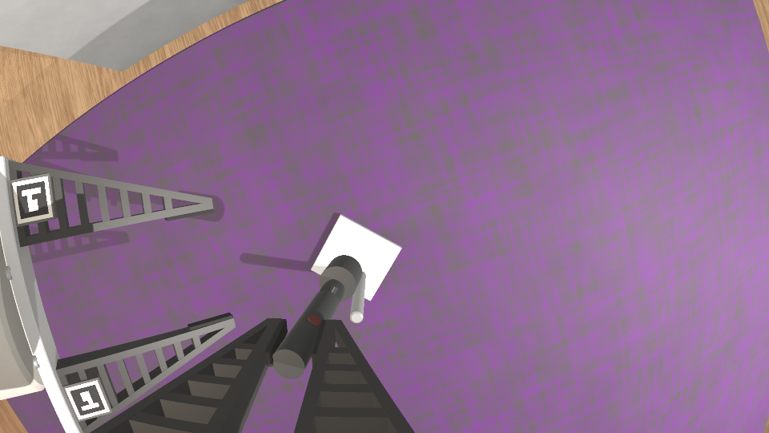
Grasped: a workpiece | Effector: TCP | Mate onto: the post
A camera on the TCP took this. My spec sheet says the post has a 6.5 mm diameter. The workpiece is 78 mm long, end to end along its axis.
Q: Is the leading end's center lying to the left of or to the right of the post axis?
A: left
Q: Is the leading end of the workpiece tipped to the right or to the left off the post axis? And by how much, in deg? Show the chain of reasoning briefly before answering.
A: Leading end at [345, 271]
50 mm back along its center line: [315, 319]
If it were straight, that would be at [334, 320]
The difference has a component of 18.6 px to the left
At about 3.07 px/mm, that's 18.6 / 3.07 = 6.1 mm
Its rear end leans asin(6.1 / 50) = 7° that way, so its leading end points to the right
So: 7° right
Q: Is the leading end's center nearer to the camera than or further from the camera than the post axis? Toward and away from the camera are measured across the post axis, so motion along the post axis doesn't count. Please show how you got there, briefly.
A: Leading end at [345, 271], post at [356, 318]
Gap along the axis ≈ 10.2 mm
Pushed straight on, it lands at [346, 264]
Its miss has a component of 51.4 px nearer to the camera
Scale that way ≈ 1.92 px/mm
Offset = 51.4 / 1.92 = 26.8 mm
So: nearer
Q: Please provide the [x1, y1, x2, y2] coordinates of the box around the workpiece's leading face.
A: [328, 254, 362, 287]
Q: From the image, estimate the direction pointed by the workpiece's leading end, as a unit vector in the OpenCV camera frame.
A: [0.10, -0.18, 0.98]
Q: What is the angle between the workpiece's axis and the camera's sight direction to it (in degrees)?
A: 22
